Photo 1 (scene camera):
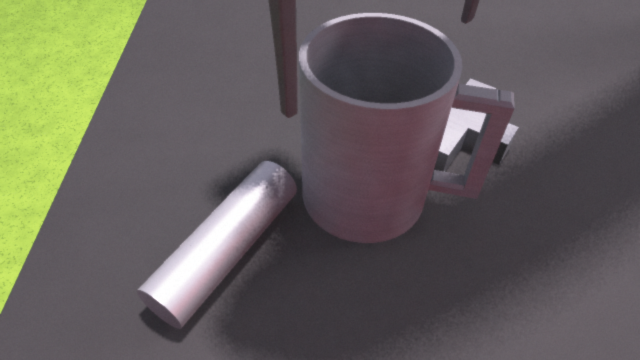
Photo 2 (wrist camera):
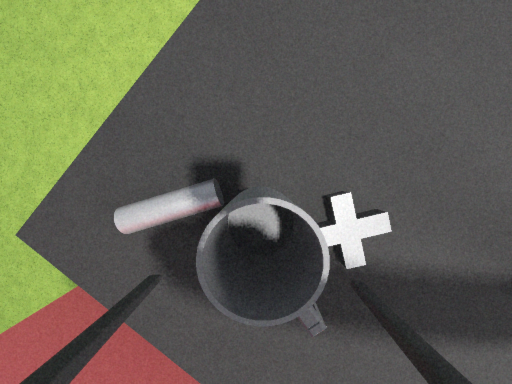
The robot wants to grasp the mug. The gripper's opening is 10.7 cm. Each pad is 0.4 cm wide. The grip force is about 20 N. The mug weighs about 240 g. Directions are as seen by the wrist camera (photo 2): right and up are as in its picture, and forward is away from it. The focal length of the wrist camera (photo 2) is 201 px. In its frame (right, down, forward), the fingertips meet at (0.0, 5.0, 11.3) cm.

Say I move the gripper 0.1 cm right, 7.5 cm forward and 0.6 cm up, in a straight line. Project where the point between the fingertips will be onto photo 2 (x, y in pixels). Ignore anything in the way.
(256, 238)

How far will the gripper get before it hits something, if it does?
All the way
